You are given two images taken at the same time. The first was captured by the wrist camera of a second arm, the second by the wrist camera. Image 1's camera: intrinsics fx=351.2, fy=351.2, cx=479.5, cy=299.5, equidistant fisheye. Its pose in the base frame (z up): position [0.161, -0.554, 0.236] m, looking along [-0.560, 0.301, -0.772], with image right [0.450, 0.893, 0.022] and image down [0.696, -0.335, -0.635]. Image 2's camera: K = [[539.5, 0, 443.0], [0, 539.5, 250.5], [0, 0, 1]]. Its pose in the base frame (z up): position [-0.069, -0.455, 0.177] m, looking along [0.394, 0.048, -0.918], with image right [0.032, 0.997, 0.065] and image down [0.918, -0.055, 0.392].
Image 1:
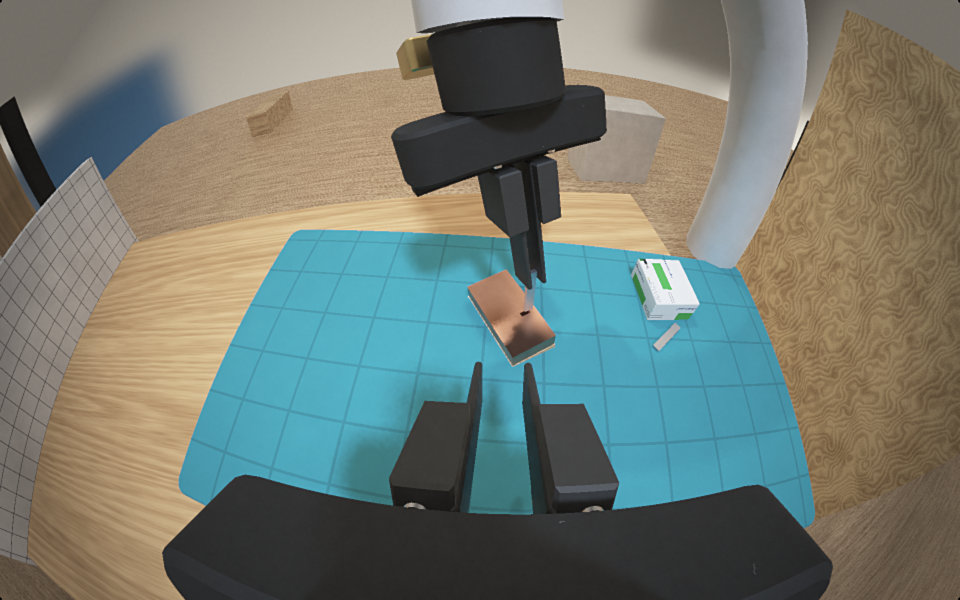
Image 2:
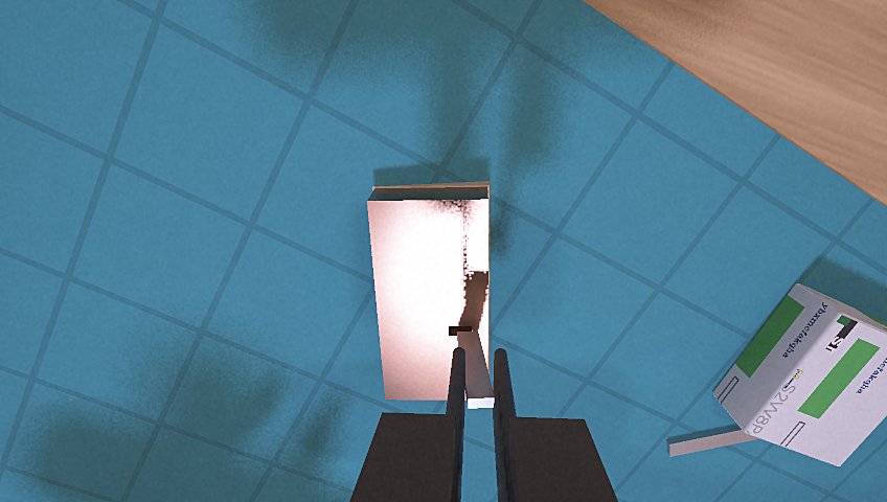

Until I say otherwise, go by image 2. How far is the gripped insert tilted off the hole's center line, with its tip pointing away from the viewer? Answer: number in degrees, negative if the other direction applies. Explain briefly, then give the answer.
If it were straight, the gripped insert would be seen about 32° from end-on
It's seen about 28° from end-on
Its tail end leans 32 - 28 = 4° toward the viewer, so its tip points away from the viewer
Final answer: 4
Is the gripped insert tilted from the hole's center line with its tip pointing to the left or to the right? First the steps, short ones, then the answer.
Tip at (467, 335)
30 mm back along its center line: (477, 383)
If it were straight, that would be at (466, 391)
The difference has a component of 10.7 px to the right
At about 3.48 px/mm, that's 10.7 / 3.48 = 3.1 mm
Its tail end leans asin(3.1 / 30) = 6° that way, so its tip points to the left
Final answer: left
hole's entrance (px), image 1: (525, 312)
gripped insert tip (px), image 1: (527, 309)
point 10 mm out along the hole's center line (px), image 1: (525, 305)
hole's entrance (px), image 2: (460, 331)
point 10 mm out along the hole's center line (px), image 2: (459, 347)
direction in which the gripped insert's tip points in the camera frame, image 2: [-0.05, -0.31, 0.95]
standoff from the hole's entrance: 3.1 mm
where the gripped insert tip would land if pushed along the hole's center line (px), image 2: (467, 330)
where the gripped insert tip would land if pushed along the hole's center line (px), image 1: (527, 311)
